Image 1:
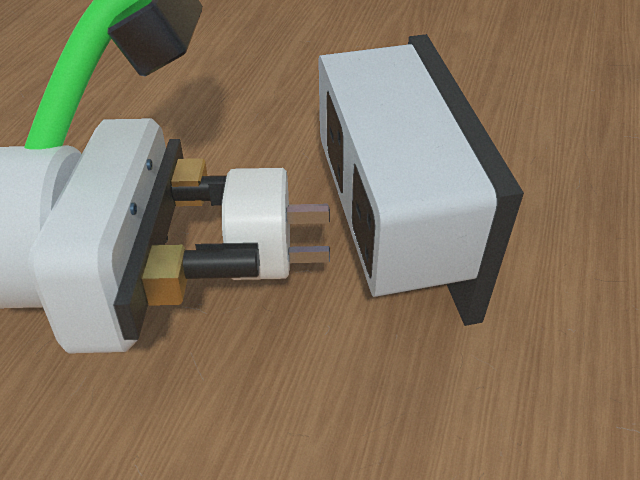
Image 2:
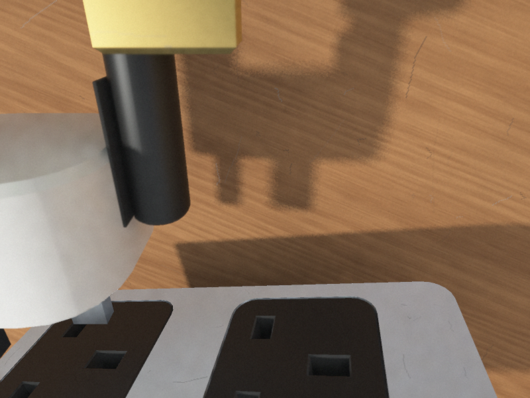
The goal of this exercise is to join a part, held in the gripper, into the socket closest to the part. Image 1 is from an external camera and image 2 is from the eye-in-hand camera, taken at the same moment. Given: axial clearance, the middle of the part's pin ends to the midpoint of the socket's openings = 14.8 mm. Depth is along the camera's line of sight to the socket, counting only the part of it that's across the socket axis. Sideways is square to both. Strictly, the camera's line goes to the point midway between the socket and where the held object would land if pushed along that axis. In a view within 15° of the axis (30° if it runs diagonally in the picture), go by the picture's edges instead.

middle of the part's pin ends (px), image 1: (329, 221)
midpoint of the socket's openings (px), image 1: (362, 222)
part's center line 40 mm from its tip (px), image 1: (240, 223)
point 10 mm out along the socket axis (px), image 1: (340, 225)
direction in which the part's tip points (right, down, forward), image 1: [1.00, -0.02, 0.02]
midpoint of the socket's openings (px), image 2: (80, 358)
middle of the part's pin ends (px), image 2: (63, 319)
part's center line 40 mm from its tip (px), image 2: (8, 164)
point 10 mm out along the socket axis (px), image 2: (64, 330)
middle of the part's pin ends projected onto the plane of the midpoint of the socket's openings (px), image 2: (87, 361)
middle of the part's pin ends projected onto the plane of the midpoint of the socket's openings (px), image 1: (360, 216)
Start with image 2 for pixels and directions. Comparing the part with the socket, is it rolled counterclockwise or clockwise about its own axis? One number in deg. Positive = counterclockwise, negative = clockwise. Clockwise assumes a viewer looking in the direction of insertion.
+10.0
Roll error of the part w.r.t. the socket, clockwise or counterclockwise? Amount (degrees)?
counterclockwise, 10.0°
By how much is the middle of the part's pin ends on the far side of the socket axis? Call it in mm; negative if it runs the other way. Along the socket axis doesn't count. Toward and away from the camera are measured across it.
-2.6
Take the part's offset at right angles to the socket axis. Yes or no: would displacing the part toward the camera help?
No
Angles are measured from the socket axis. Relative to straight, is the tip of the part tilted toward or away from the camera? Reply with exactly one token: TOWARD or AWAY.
AWAY
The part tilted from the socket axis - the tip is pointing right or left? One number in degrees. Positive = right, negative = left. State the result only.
-6.1
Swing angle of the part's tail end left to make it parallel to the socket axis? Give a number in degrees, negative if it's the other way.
+6.1
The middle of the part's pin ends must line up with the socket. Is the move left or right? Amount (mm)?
left, 0.9 mm
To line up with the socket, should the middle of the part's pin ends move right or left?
left
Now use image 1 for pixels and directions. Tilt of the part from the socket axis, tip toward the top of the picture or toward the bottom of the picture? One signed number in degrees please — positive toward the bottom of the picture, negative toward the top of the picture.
+7.9
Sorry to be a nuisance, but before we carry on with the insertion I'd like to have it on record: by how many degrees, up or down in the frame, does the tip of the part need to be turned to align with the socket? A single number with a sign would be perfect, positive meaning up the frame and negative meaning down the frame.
+7.9°
